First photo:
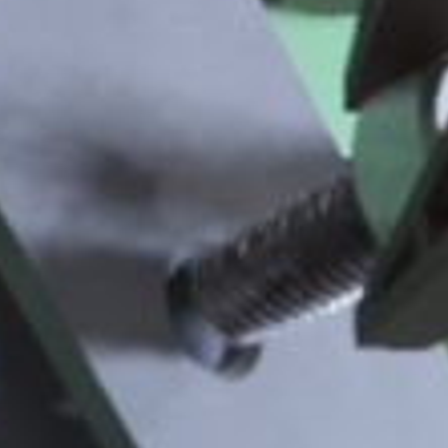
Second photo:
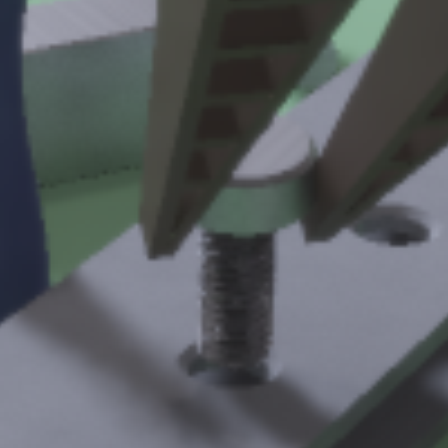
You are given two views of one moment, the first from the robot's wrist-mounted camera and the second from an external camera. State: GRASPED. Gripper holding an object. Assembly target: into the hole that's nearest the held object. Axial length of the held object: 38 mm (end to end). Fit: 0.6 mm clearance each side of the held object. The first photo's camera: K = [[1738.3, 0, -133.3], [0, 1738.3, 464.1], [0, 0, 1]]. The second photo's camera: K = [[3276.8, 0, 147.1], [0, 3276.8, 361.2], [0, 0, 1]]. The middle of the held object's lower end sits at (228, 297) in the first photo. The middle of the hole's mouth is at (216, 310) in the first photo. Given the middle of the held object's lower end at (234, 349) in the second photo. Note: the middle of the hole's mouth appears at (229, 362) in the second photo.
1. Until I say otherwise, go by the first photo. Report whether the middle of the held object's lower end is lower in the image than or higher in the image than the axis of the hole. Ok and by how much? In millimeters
1 mm higher
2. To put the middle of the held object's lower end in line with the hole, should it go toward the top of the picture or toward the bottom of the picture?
down
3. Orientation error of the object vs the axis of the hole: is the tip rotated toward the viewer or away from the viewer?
away
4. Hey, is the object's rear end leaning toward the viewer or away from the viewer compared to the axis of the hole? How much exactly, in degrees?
3 degrees toward
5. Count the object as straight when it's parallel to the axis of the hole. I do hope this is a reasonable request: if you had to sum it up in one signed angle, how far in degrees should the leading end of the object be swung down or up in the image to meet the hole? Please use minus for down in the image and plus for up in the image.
+5°
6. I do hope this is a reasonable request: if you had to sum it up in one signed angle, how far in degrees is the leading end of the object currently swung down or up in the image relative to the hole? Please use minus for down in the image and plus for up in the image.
-5°
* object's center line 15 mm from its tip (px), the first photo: (330, 247)
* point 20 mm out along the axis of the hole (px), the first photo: (364, 257)
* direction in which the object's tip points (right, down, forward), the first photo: [-0.54, 0.27, 0.80]
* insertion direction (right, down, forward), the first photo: [-0.61, 0.21, 0.76]
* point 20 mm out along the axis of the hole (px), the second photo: (235, 249)
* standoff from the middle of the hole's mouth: 3 mm
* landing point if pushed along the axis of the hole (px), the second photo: (233, 368)
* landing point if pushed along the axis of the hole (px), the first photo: (204, 306)
